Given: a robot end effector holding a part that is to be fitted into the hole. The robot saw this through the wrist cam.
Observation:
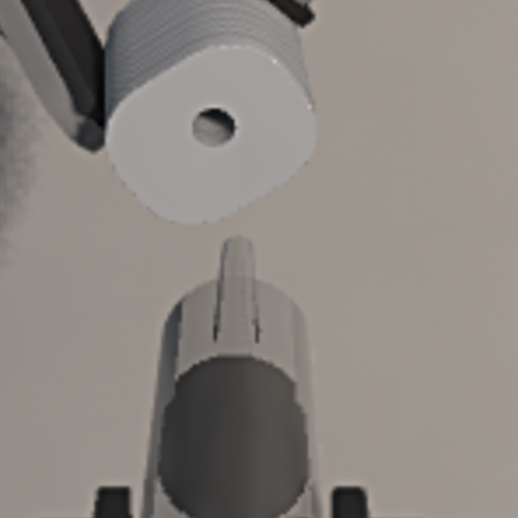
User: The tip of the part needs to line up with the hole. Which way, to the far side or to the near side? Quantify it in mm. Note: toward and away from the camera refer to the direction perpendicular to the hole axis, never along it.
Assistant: 5 mm to the near side
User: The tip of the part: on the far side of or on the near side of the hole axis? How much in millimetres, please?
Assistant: 5 mm to the far side
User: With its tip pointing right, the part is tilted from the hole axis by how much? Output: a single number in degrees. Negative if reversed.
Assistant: 3
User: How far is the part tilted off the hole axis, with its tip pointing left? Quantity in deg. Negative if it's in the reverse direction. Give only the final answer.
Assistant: -3
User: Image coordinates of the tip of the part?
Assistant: (238, 251)
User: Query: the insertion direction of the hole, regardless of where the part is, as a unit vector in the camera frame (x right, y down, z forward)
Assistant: [-0.08, -0.48, 0.88]
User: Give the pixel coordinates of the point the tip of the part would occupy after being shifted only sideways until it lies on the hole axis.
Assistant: (222, 207)
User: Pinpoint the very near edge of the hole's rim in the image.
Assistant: (211, 108)
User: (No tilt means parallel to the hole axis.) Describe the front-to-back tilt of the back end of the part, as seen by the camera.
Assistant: Leaning toward the camera
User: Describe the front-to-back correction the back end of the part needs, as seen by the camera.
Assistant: Leaning away from the camera
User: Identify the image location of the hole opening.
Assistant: (213, 127)
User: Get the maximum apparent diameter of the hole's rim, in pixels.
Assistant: 44
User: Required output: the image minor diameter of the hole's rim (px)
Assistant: 38
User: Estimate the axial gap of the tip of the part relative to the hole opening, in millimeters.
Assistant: 15
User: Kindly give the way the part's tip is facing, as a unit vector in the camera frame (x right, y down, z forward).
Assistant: [-0.01, -0.27, 0.96]
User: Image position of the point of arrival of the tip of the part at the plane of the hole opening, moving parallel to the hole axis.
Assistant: (228, 169)
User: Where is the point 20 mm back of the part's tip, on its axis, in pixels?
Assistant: (236, 338)
